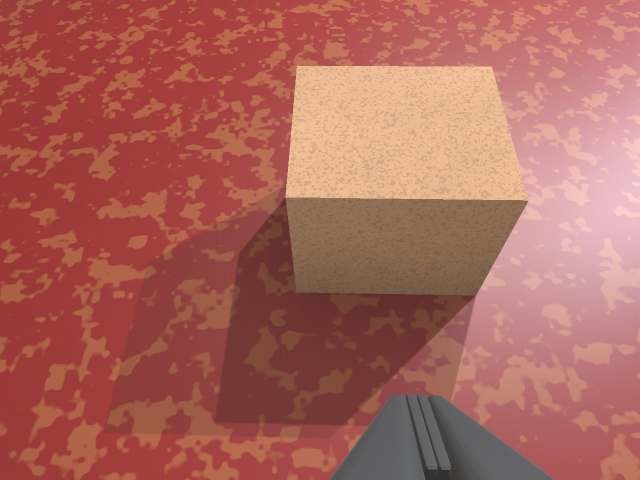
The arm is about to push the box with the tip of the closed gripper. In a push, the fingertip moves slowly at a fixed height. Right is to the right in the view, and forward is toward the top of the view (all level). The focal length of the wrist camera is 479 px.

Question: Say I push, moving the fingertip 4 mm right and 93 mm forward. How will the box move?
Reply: It slides along with almost no turn.

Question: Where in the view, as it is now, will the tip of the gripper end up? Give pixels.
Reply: (398, 153)

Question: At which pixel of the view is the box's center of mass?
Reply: (389, 184)

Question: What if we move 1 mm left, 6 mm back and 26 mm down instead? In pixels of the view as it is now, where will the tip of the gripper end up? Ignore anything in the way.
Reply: (400, 466)

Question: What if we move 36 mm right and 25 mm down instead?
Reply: (523, 443)
